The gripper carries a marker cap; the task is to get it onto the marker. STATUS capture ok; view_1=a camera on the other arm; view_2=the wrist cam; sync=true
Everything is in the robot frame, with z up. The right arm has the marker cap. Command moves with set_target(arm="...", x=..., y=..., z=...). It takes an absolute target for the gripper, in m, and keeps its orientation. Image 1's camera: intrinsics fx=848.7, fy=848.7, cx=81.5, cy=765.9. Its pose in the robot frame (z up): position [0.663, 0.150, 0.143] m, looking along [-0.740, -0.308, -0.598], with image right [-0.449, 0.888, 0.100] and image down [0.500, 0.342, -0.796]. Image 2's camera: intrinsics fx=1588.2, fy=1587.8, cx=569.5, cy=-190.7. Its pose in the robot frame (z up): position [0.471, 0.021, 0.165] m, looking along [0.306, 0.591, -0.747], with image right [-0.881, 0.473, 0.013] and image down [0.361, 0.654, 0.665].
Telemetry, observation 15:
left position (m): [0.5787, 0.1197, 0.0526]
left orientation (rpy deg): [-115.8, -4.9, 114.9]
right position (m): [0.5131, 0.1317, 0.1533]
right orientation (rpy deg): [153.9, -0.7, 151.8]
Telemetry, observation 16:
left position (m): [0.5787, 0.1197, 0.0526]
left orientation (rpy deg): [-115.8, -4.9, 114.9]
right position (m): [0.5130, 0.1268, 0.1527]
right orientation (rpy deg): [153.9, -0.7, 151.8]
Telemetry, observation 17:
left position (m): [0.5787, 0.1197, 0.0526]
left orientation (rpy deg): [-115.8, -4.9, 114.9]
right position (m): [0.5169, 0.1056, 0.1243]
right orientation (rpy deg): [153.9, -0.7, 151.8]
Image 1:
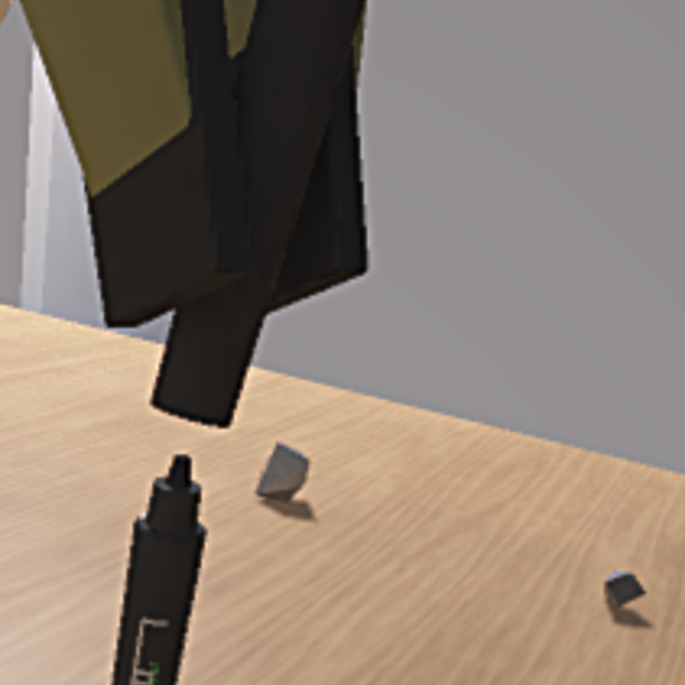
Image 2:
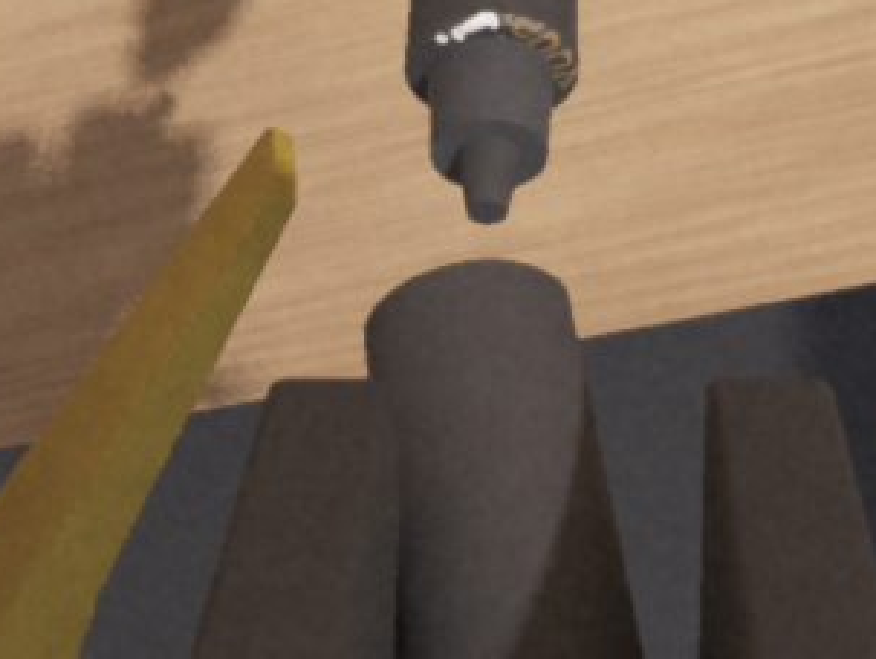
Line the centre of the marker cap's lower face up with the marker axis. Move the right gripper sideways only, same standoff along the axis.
set_target(arm="right", x=0.5152, y=0.1049, z=0.1243)
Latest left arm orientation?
[-115.8, -4.9, 114.9]
